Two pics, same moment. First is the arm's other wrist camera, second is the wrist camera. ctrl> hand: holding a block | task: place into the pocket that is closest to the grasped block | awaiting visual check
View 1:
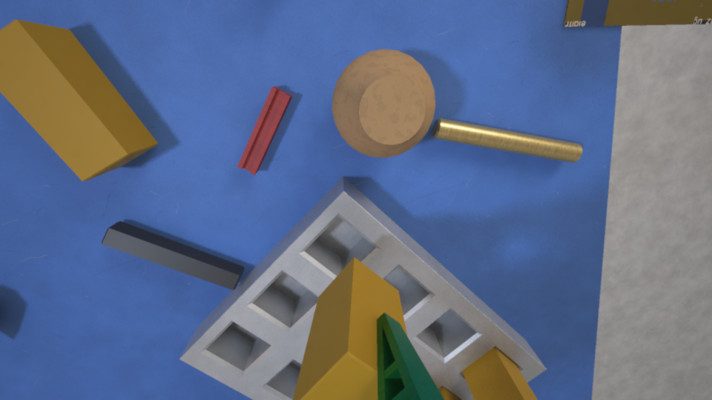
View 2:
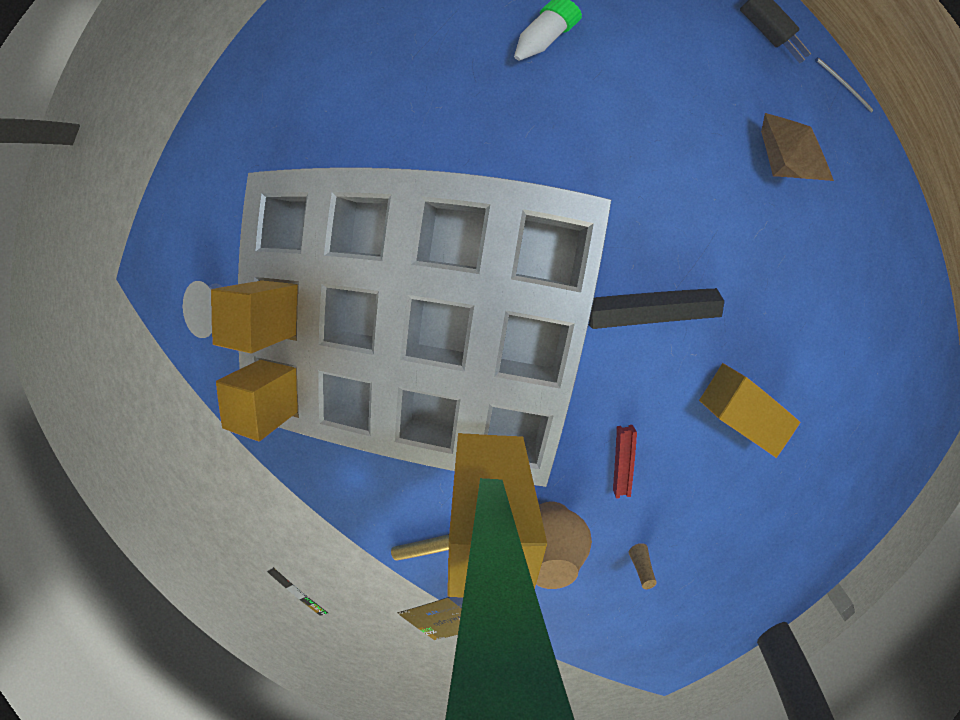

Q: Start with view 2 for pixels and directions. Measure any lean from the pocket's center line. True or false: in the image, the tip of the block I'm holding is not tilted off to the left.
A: False
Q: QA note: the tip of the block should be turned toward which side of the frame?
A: Right
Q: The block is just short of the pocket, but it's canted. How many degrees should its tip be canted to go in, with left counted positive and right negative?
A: -7°
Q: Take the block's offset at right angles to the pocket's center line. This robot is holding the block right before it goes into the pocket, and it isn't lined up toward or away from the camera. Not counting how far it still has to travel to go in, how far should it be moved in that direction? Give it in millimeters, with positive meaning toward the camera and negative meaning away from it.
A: -1 mm
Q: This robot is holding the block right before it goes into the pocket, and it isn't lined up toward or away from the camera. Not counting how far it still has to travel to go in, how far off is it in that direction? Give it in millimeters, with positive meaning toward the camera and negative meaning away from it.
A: +1 mm
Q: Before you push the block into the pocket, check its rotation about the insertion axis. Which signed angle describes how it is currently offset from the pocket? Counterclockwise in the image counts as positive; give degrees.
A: +4°
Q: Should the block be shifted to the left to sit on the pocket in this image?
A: No
